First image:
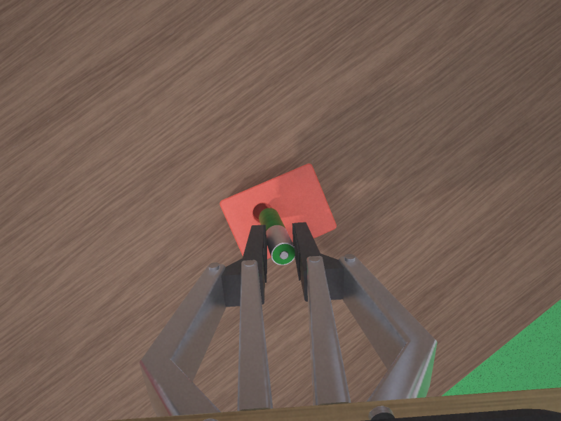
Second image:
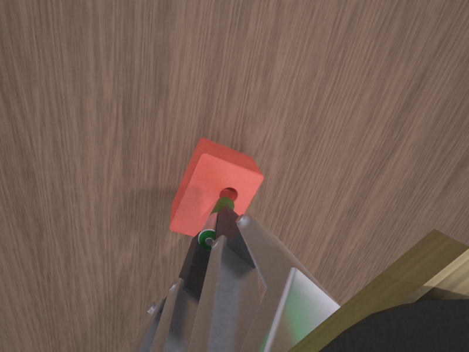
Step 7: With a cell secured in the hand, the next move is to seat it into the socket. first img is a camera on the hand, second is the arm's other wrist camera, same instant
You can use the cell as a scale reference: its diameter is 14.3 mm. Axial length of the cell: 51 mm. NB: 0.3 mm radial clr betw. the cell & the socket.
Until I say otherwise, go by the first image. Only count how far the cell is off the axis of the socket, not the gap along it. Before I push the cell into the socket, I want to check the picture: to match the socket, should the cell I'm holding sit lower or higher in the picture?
higher

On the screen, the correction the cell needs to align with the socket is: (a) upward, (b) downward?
(a) upward

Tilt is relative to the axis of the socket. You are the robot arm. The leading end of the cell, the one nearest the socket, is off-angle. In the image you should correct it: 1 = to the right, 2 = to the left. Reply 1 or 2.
1

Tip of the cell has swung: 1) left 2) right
1

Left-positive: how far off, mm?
-4 mm

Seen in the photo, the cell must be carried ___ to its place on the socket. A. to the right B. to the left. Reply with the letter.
B

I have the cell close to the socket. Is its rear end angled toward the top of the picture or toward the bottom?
Bottom

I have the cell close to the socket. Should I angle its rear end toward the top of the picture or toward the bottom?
Top

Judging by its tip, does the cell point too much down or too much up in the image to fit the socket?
up
